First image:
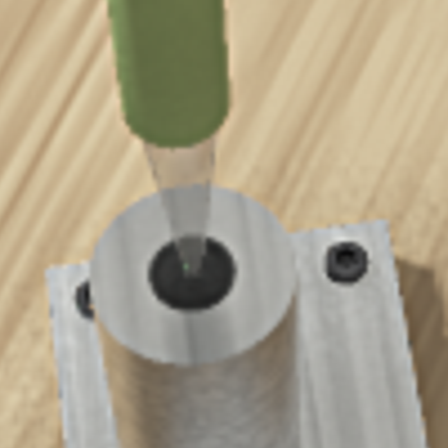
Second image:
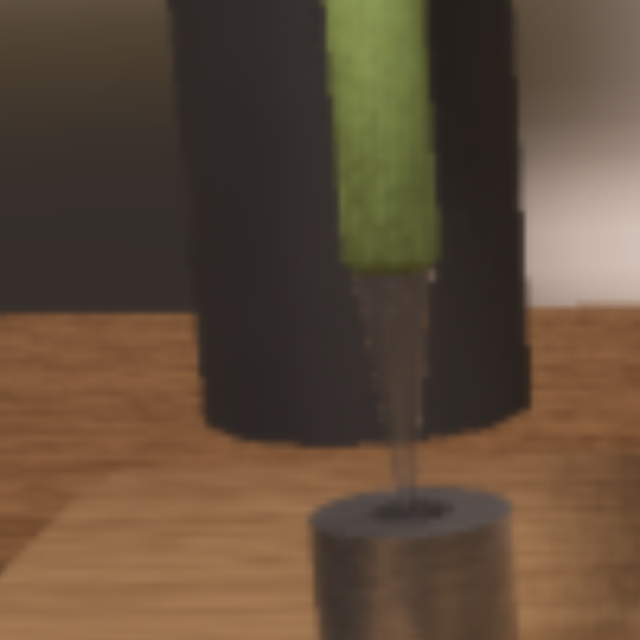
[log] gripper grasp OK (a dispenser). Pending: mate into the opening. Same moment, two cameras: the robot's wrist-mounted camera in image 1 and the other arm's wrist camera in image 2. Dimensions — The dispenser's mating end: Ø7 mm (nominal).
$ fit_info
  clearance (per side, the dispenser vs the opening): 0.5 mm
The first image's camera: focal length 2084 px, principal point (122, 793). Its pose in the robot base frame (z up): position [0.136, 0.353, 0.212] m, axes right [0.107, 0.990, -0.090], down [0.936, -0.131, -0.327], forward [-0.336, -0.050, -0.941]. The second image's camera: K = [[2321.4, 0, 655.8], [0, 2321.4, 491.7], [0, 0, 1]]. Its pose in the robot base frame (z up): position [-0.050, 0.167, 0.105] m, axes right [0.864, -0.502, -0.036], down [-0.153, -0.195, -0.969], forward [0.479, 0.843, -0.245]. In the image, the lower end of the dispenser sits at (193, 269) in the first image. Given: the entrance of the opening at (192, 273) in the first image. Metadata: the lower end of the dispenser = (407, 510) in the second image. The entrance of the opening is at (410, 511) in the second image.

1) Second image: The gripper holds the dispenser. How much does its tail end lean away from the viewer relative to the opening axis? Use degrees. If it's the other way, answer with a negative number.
0.0
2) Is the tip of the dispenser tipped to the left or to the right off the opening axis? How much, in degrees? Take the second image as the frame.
0.1° right
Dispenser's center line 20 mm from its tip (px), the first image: (178, 127)
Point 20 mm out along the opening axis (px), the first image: (177, 131)
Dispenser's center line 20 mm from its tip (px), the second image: (393, 292)
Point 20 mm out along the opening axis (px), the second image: (396, 294)
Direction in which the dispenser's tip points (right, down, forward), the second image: [0.04, 0.97, 0.24]
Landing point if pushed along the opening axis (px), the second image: (407, 511)
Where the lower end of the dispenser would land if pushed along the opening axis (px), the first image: (193, 270)
